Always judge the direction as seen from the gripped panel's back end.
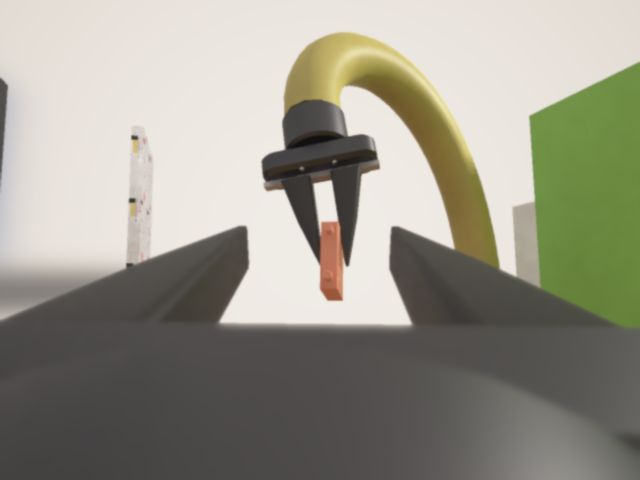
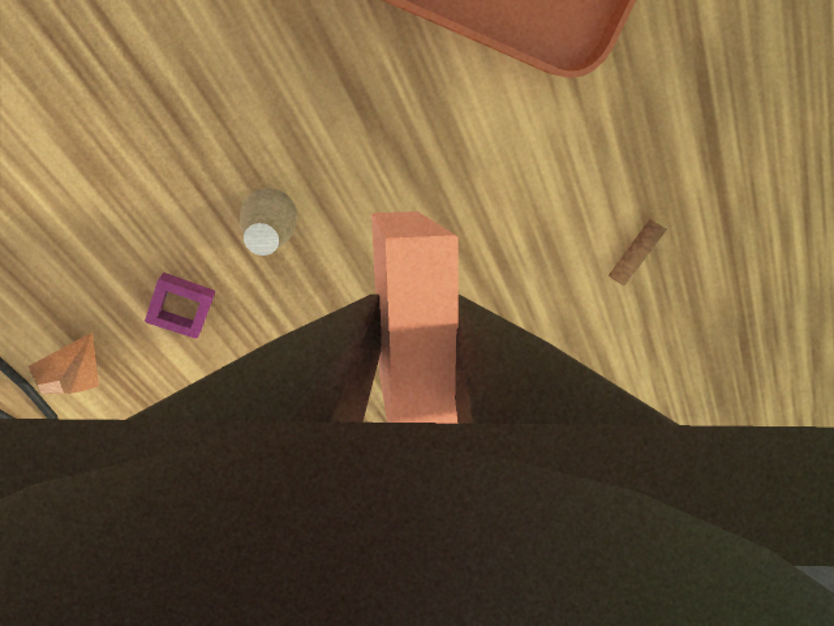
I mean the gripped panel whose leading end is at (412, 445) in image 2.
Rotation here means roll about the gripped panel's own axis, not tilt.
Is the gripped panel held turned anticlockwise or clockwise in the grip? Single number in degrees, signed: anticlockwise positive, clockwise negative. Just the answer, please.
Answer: 9
